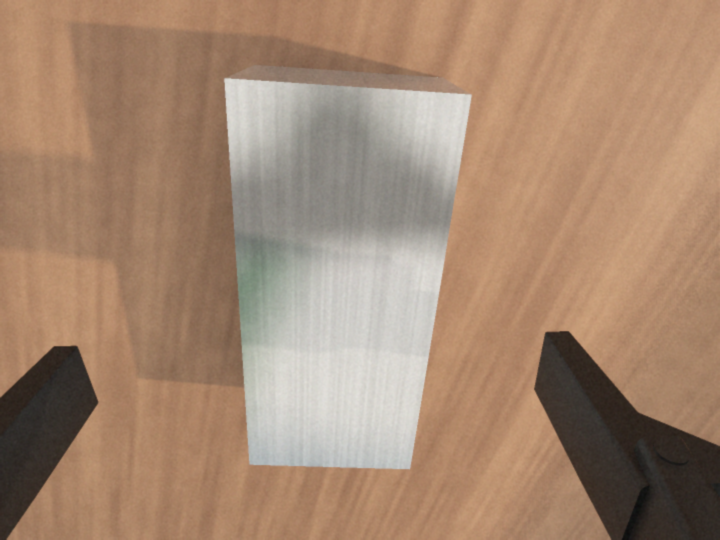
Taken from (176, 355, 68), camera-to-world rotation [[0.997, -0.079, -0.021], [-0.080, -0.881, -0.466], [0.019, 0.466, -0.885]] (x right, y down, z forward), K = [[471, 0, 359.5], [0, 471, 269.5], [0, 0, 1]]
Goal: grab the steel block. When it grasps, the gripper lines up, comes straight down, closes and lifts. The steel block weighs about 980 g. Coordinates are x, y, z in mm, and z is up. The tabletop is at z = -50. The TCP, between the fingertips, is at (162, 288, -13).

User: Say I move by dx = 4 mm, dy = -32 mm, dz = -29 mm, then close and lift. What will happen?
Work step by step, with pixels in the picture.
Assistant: Open fingertips: (182, 393) and (507, 383)
Their height above the table: 8 mm
Way in: clear.
The fingers overlap it by 21 mm from their tips.
Width at the pads: 44 mm
Once gripped, the pads press on it head-on.
Weight: about 980 g
Center of mass: (339, 285), 41 mm horizontally from the middle of where it's gripped
That's more twist than the pads can resist.
Answer: It swings in the fingers, since they grip too far from its center of mass.
